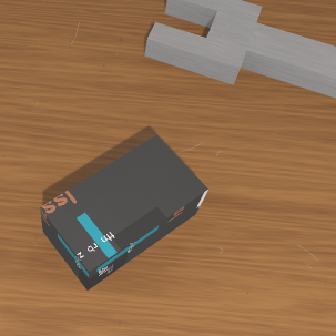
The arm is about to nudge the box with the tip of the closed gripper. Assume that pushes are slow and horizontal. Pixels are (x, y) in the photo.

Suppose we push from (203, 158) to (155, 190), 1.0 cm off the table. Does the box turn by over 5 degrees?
No.
